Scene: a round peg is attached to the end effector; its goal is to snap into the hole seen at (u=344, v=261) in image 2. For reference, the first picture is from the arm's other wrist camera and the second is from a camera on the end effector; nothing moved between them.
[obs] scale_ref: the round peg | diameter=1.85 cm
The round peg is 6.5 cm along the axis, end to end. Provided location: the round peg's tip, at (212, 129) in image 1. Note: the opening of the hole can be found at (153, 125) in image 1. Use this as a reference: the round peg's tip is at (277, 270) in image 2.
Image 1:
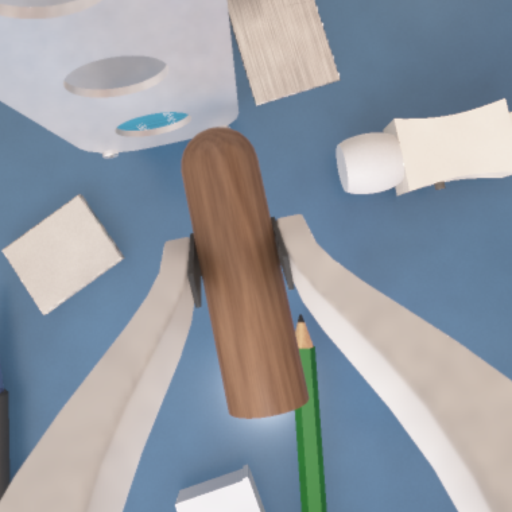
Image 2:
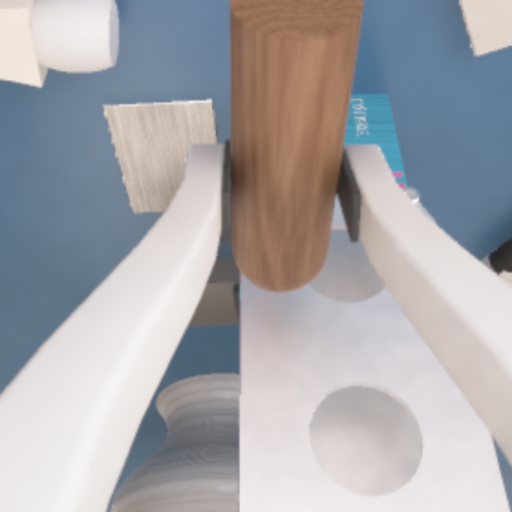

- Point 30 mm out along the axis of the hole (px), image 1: (175, 240)
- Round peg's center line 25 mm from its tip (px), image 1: (233, 231)
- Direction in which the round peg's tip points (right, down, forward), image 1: [-0.19, -0.97, 0.11]
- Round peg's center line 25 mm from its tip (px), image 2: (283, 188)
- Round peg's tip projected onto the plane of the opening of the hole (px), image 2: (276, 287)
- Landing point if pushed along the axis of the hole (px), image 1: (207, 105)
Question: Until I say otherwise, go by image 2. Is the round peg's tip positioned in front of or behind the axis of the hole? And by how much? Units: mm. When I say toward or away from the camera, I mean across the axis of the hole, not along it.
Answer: In front, 9 mm
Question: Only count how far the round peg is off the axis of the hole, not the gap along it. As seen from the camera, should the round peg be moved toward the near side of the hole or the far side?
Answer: far
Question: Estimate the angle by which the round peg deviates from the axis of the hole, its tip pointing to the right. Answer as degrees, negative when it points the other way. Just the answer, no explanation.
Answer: 0
